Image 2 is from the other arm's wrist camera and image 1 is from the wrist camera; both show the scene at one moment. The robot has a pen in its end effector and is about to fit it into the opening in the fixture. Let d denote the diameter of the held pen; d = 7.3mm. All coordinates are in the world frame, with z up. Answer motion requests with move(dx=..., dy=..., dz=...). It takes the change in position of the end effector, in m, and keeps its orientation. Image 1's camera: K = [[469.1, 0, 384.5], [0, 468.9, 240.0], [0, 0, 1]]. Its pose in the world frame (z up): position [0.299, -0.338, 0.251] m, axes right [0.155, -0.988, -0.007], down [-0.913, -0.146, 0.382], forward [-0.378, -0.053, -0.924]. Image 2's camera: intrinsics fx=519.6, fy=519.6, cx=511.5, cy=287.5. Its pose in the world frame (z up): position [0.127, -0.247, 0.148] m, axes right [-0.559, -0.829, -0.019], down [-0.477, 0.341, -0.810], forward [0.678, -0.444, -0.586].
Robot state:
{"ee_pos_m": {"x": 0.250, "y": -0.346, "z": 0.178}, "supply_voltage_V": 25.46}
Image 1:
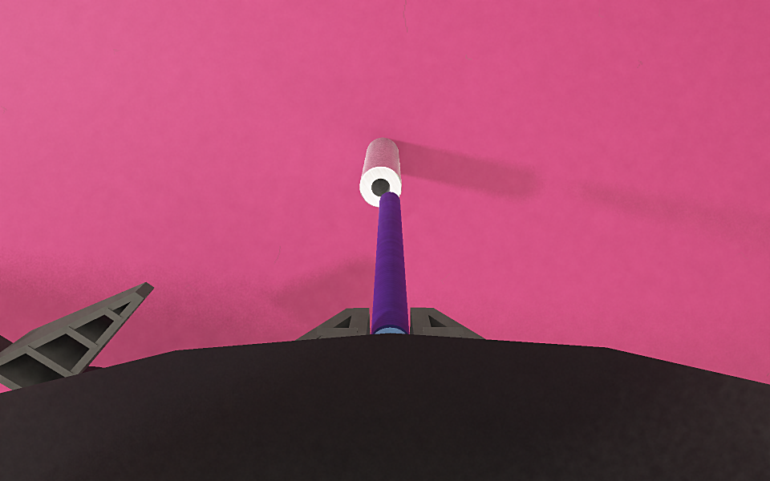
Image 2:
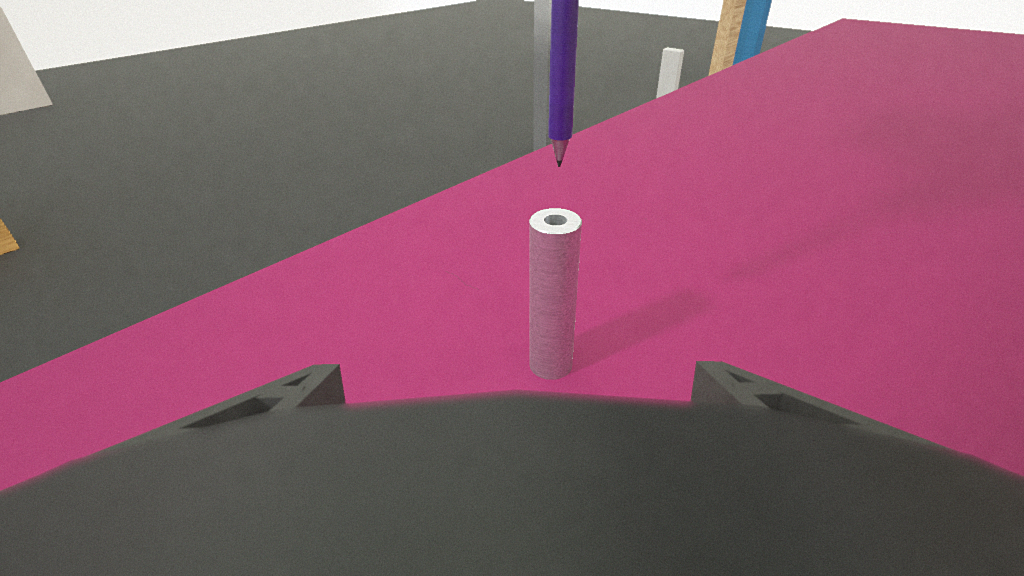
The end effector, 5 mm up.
move(dx=0.000, dy=0.000, dz=0.005)
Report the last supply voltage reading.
25.46 V
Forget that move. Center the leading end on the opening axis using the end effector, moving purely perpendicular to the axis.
move(dx=-0.003, dy=0.003, dz=0.000)
